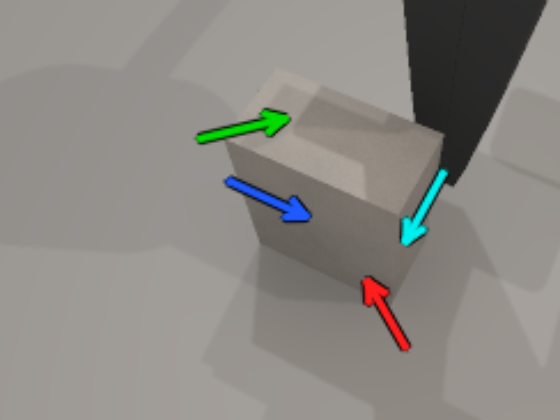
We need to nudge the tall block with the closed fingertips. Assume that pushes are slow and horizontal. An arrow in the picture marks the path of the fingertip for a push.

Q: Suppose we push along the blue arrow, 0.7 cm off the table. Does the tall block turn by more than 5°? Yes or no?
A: No

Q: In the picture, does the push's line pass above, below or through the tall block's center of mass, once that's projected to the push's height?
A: Through it

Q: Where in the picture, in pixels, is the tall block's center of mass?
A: (338, 196)

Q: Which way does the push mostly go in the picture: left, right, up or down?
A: right

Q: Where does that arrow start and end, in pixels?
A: From (229, 181) to (305, 216)
